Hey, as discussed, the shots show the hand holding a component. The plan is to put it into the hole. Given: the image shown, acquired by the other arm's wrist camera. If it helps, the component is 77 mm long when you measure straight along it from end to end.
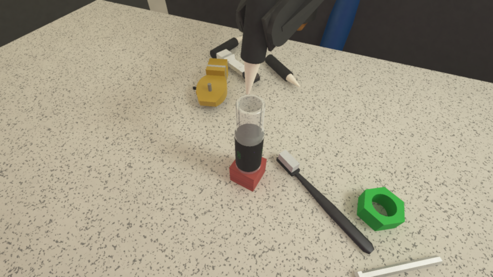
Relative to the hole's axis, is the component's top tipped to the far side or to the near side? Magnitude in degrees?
11 deg to the far side
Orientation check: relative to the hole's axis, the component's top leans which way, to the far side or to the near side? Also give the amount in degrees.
11 deg to the far side
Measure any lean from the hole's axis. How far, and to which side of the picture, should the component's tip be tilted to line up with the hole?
6° to the right
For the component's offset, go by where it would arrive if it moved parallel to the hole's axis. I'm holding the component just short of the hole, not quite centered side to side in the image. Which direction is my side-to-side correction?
Rightward.
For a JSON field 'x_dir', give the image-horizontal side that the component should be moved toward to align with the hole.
right
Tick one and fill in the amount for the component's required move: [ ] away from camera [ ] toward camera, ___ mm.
Toward camera, 2.1 mm
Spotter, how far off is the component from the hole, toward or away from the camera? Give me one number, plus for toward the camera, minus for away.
-2.1 mm
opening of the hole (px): [250, 103]
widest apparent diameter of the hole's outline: 24 px
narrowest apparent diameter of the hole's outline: 16 px
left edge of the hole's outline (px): [238, 103]
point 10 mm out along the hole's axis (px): [250, 92]
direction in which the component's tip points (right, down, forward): [-0.12, 0.75, 0.65]
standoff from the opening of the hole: 7.1 mm
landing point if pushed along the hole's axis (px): [247, 101]
